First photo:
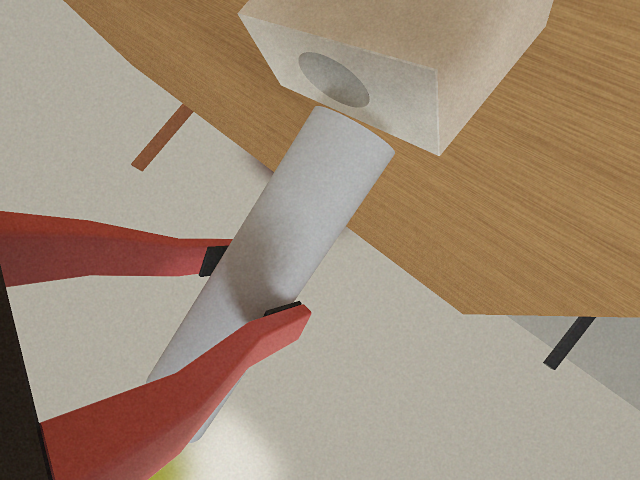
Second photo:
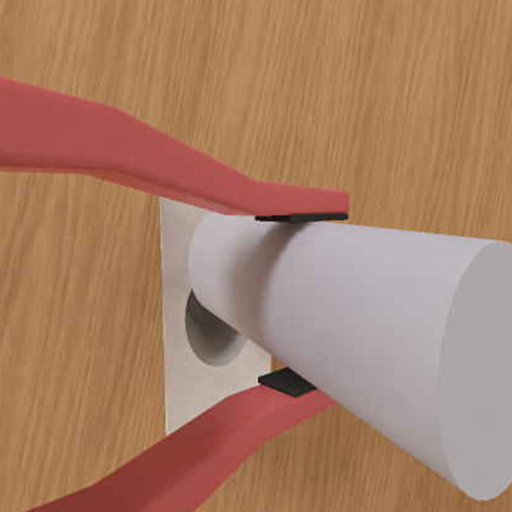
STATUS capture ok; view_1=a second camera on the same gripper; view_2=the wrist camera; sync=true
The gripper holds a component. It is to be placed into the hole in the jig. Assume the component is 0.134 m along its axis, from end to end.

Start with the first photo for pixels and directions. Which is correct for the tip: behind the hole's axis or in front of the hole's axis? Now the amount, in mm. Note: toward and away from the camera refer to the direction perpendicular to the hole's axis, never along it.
In front, 16 mm
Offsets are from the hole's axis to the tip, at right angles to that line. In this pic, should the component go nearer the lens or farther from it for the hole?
Farther
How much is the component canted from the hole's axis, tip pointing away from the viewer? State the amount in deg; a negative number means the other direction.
-9
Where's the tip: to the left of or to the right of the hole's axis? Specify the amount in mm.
Right, 18 mm
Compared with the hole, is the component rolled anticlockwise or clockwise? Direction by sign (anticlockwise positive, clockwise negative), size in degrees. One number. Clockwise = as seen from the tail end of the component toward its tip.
0
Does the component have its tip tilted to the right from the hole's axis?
No
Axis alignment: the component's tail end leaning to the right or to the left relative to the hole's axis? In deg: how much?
Right, 8°
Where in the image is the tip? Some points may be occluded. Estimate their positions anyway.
[352, 130]
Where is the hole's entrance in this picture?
[332, 80]
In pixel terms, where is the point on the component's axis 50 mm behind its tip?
[279, 242]
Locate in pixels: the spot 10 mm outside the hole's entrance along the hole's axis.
[316, 99]
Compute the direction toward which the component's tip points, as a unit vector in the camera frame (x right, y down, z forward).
[0.55, -0.82, -0.15]
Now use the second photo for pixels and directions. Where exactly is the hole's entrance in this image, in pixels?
[219, 317]
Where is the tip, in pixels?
[221, 262]
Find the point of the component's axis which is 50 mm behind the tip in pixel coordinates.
[274, 282]
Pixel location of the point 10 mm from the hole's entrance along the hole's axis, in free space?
[221, 323]
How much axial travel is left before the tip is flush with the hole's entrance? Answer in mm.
15 mm
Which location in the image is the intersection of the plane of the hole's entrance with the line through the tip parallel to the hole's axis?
[219, 257]
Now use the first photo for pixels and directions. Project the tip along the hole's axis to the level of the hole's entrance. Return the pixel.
[378, 99]
